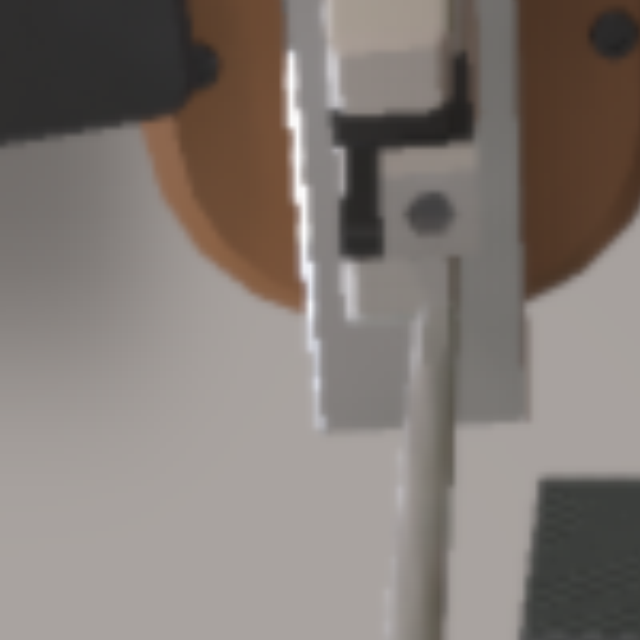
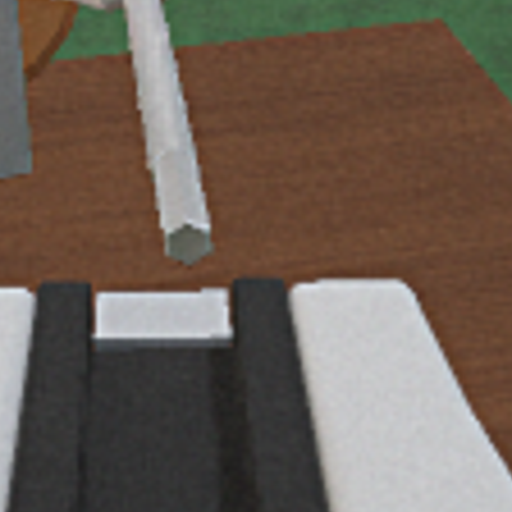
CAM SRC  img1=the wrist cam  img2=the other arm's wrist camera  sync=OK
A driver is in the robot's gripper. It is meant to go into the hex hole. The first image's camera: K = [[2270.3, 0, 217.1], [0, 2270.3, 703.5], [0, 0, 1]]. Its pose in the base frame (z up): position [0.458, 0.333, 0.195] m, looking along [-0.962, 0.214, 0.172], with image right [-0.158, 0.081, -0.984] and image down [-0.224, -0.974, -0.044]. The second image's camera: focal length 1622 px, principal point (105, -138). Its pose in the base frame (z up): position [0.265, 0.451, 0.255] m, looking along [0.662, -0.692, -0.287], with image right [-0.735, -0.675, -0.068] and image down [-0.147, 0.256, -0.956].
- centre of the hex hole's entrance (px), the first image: (430, 214)
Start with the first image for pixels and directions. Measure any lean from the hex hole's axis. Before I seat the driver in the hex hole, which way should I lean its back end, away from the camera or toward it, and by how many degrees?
Away from the camera, by 3 degrees.
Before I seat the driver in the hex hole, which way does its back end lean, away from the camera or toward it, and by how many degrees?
Toward the camera, by 3 degrees.
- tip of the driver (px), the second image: (188, 243)
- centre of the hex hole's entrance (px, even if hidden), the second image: (163, 356)
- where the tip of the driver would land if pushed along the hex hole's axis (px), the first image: (434, 236)
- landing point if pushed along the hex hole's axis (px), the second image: (195, 358)
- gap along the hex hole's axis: 13.3 mm
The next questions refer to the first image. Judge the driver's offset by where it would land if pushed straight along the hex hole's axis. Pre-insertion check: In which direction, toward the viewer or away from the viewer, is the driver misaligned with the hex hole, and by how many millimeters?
Away from the viewer, 1.6 mm
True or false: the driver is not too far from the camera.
False
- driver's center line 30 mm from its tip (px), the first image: (421, 538)
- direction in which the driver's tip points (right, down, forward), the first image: [0.11, -0.53, 0.84]
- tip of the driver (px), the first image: (437, 320)
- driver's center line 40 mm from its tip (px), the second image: (145, 17)
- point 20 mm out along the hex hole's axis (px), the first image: (435, 345)
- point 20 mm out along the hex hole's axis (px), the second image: (159, 195)
